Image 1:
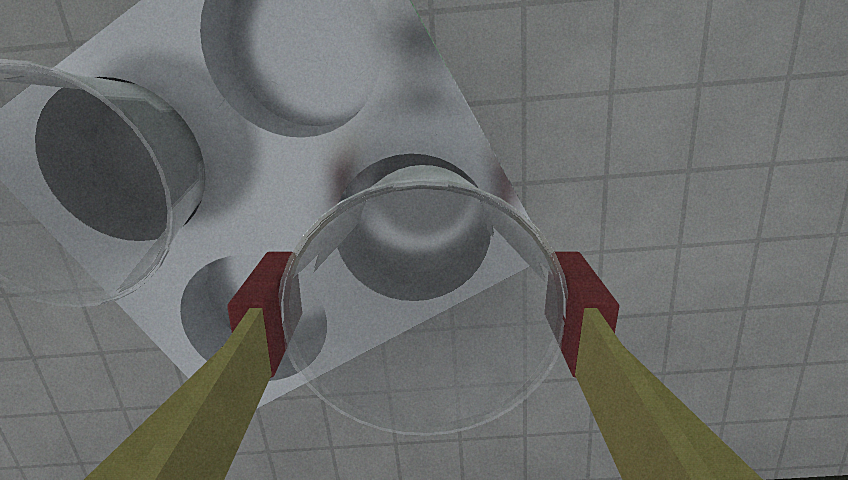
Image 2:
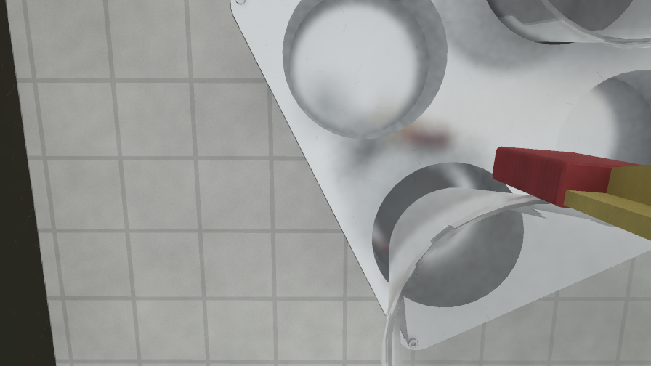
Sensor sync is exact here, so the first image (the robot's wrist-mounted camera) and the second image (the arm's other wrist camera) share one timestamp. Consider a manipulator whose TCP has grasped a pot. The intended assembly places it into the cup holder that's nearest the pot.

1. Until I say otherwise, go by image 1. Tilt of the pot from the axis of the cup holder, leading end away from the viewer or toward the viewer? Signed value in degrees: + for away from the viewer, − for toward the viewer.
0
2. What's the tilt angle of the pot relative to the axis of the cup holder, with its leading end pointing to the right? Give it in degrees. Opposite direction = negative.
0
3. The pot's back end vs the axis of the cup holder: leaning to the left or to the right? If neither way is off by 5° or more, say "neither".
neither
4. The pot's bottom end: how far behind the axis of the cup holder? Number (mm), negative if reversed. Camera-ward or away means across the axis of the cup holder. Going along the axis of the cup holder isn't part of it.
-1.8
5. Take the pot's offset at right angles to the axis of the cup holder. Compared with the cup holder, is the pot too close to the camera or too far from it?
Too close
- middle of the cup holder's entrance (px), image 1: [412, 231]
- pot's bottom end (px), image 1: [423, 230]
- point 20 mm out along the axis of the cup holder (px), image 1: [411, 251]
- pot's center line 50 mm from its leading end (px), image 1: [423, 289]
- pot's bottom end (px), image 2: [452, 249]
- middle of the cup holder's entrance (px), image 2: [447, 237]
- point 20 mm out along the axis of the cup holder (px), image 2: [464, 255]
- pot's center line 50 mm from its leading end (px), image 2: [507, 311]
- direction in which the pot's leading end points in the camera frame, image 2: [0.00, -0.19, 0.98]
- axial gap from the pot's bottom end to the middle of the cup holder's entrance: 2.6 mm
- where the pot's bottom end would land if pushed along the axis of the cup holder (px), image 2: [450, 247]
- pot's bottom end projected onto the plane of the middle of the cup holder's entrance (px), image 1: [423, 227]
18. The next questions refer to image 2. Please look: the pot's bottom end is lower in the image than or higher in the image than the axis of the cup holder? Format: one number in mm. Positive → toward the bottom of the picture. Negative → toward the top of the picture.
4.3
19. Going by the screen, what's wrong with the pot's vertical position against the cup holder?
It's low
